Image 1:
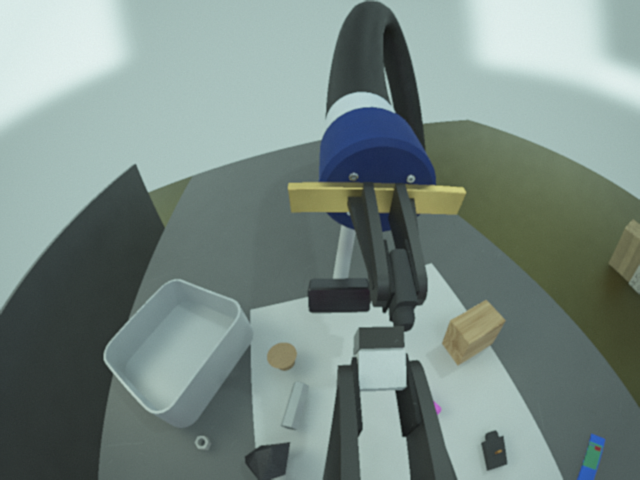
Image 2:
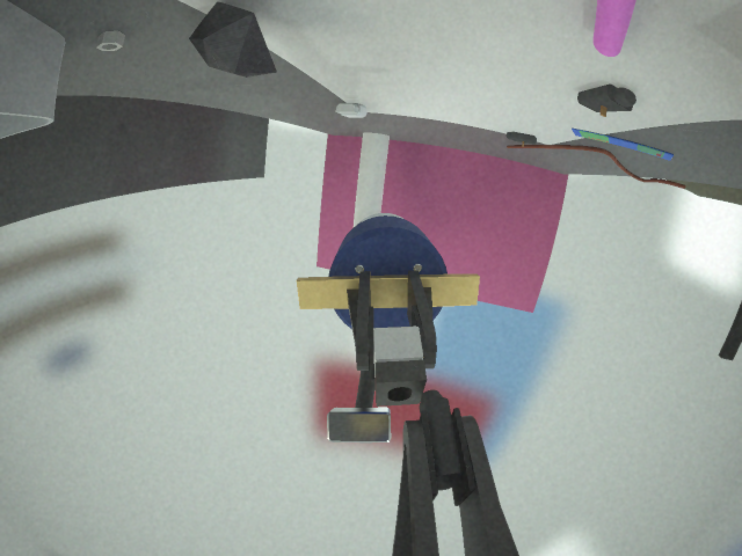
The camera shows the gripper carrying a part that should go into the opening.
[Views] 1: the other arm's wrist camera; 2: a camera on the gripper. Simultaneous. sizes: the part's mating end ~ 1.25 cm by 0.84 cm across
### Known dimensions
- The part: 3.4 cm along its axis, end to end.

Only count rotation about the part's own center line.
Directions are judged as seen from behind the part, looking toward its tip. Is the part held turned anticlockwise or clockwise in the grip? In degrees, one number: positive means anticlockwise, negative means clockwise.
0.0
